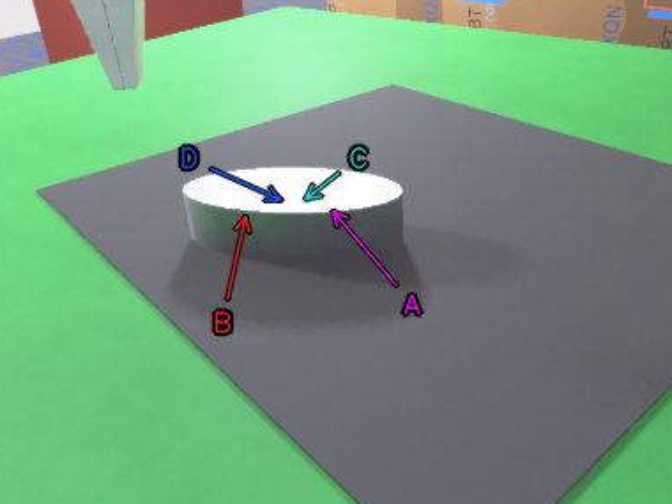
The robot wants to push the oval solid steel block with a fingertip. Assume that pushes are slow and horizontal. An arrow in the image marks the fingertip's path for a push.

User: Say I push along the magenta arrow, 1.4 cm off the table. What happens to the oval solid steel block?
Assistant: It slides, and turns counterclockwise by about 15° (seen from above).
